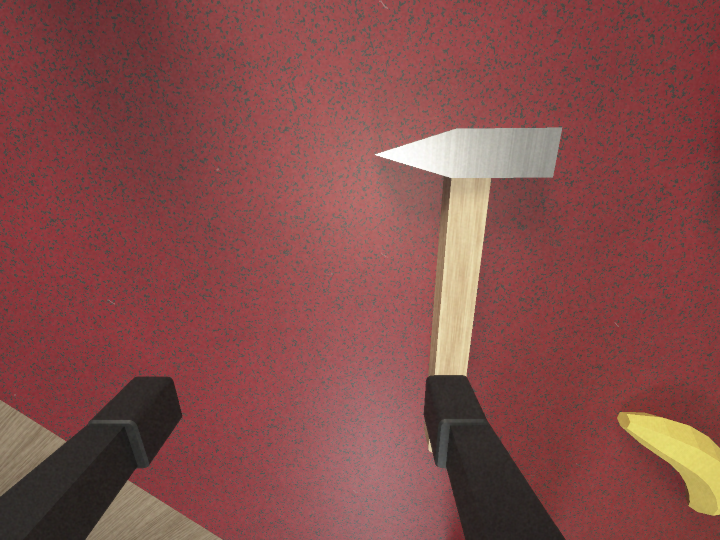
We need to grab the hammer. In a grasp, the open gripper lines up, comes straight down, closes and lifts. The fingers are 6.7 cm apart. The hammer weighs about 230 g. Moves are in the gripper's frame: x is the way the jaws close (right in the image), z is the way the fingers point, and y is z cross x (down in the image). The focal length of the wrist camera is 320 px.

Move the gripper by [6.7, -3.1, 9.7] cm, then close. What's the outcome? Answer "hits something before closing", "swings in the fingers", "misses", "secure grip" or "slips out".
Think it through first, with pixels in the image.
Open fingertips: [393, 217] and [522, 216]
Their height above the table: 0.2 cm
Way in: clear.
The fingers overlap it by 1.3 cm from their tips.
Width at the pads: 1.7 cm
Once gripped, the pads press on it head-on.
Weight: about 230 g
Center of mass: [472, 180], 1.9 cm horizontally from the middle of where it's gripped
The pads can hold that.
Answer: secure grip
